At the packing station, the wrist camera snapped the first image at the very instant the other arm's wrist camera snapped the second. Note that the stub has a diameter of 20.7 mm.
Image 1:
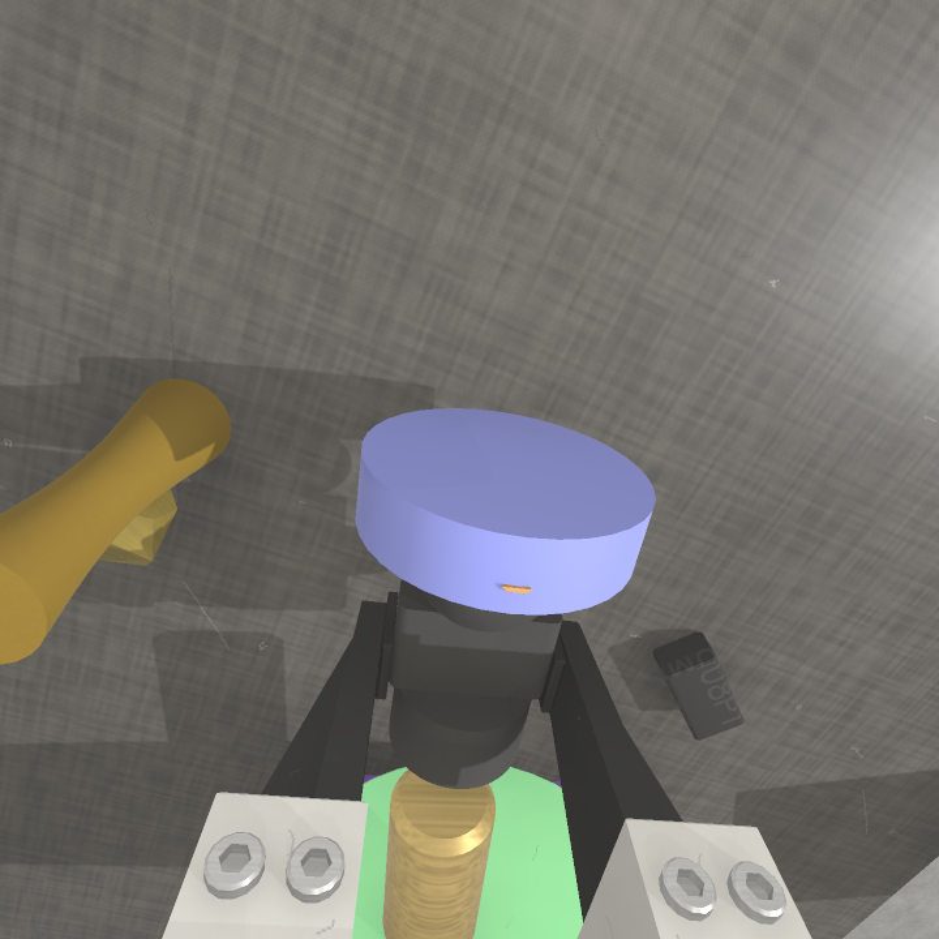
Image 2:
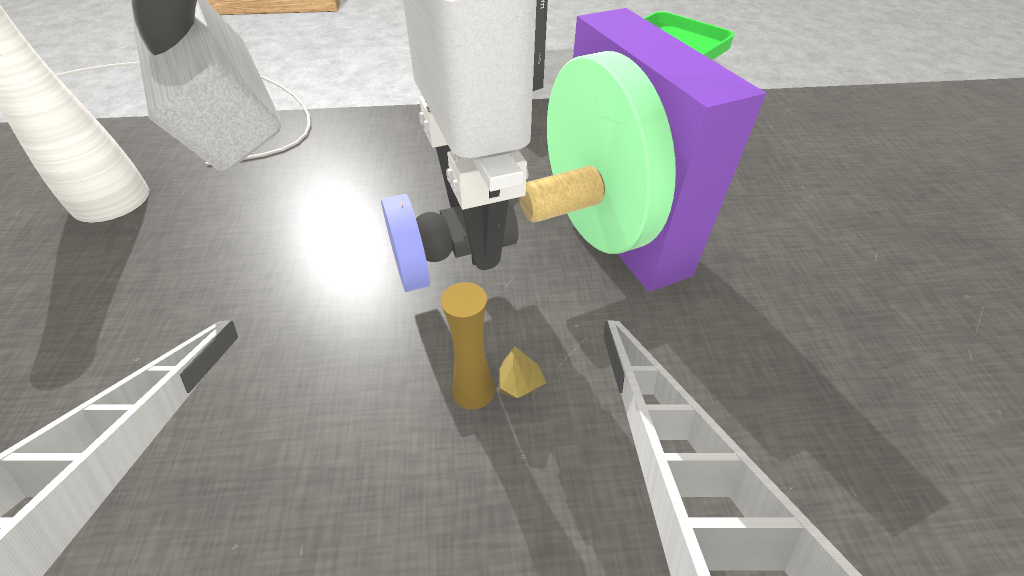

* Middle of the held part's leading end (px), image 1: (454, 730)
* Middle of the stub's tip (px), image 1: (444, 796)
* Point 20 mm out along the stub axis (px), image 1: (453, 721)
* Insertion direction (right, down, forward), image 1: [-0.10, 0.91, 0.41]
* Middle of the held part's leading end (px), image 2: (509, 219)
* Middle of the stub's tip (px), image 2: (525, 203)
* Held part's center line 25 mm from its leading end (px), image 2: (462, 230)
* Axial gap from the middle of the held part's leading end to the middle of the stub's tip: 8 mm
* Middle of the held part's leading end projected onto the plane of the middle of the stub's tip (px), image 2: (524, 215)
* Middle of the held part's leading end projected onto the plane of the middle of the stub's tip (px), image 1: (450, 759)
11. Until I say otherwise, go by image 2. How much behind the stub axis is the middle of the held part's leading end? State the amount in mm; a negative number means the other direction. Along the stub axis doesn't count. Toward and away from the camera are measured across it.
+7
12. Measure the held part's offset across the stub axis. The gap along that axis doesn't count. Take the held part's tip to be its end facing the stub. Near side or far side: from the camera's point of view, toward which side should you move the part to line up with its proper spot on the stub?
Near side
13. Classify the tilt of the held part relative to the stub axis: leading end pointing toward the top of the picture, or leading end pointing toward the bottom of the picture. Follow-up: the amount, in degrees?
2° down
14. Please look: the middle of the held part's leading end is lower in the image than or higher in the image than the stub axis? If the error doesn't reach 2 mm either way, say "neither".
Lower
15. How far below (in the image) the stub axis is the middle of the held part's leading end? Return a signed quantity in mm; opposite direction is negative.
+5
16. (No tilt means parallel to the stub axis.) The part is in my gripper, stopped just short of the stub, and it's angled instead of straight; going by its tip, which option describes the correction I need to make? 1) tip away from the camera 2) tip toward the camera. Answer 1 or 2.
1
